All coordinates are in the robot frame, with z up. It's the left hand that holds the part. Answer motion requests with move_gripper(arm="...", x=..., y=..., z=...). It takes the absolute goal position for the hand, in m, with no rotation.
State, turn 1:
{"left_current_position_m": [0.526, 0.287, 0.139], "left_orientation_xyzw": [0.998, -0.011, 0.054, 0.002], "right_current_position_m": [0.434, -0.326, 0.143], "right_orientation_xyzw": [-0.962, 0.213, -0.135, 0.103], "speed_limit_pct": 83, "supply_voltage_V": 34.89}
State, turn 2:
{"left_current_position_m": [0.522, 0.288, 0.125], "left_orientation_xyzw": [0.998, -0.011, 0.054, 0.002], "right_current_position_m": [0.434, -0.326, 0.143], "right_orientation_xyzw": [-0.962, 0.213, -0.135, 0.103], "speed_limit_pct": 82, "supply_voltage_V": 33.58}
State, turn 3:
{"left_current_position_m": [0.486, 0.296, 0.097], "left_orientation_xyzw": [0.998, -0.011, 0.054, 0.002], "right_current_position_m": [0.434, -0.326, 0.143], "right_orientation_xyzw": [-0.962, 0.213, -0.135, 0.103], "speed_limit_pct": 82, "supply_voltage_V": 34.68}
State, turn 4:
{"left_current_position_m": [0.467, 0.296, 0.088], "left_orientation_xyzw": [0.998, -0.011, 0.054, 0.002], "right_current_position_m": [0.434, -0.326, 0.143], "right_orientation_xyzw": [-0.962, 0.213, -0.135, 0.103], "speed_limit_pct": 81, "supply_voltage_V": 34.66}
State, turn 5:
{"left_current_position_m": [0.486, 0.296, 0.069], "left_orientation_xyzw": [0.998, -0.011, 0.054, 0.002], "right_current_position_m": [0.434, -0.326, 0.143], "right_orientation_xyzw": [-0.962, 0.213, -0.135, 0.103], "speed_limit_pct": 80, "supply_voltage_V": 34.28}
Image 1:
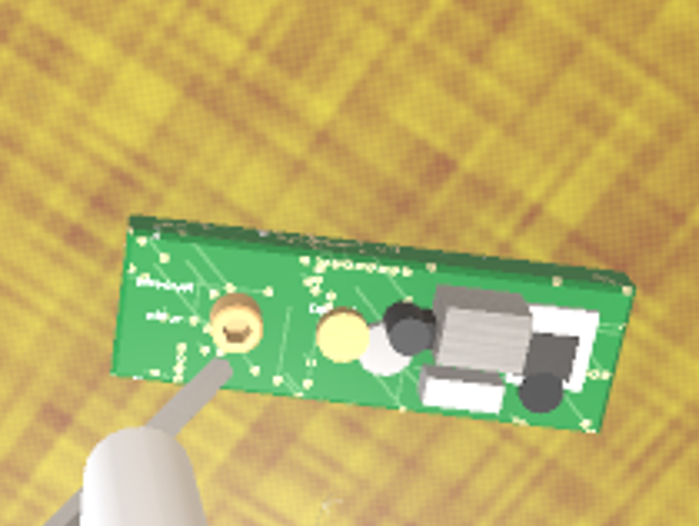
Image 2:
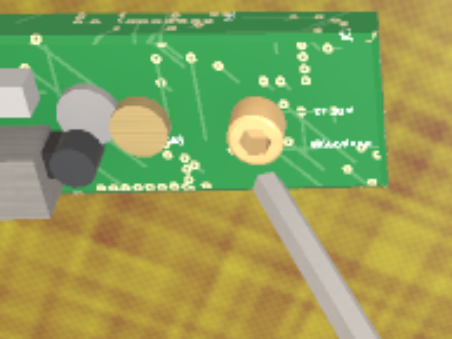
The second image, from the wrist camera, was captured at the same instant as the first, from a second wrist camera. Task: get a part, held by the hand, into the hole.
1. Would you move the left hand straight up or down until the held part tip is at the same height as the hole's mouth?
move_gripper(arm="left", x=0.486, y=0.296, z=0.057)

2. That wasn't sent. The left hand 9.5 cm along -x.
move_gripper(arm="left", x=0.391, y=0.296, z=0.069)

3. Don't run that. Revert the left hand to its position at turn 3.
move_gripper(arm="left", x=0.486, y=0.296, z=0.097)
